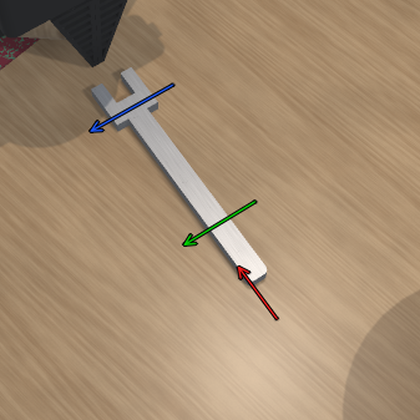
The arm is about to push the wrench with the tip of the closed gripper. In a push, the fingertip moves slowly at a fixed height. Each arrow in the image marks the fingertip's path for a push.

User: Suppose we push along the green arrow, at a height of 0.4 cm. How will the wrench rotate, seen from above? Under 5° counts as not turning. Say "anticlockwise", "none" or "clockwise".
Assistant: clockwise
